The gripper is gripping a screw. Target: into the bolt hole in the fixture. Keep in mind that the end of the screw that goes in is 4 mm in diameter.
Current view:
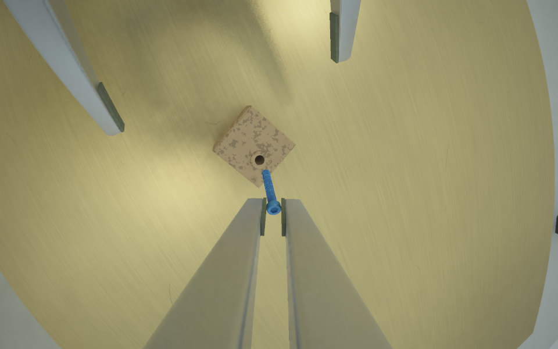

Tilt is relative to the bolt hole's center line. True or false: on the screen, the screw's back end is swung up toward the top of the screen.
False
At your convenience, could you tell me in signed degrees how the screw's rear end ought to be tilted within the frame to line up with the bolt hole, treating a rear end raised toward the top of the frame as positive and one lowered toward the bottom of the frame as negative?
+23°
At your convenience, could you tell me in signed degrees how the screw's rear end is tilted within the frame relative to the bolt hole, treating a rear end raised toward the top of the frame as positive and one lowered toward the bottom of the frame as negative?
-23°
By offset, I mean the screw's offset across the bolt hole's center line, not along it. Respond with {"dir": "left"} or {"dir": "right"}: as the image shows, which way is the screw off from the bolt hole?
{"dir": "right"}
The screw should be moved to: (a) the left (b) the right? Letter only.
a
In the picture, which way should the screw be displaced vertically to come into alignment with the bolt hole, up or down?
Up
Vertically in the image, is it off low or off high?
Low
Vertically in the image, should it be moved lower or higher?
Higher
